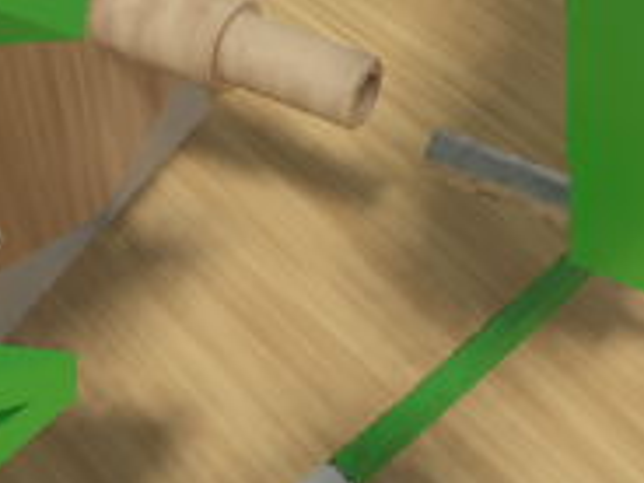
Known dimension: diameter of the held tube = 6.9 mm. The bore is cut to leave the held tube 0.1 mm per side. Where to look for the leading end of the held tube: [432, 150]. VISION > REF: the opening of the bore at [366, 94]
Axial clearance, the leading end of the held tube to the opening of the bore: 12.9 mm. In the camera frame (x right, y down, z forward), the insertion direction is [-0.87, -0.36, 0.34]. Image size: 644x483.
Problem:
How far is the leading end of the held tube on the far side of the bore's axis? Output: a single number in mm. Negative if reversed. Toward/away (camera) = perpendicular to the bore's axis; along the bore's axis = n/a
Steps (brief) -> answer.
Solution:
Leading end at [432, 150], bore at [366, 94]
Gap along the axis ≈ 12.9 mm
Pushed straight in, it lands at [353, 119]
Its miss has a component of 3.4 px towards the camera
Scale that way ≈ 2.15 px/mm
Offset = 3.4 / 2.15 = 1.6 mm
Answer: -1.6
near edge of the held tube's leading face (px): [426, 148]
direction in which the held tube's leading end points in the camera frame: [-0.87, -0.36, 0.34]
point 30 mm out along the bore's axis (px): [553, 165]
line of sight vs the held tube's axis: 76°
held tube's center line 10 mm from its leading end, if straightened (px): [495, 174]
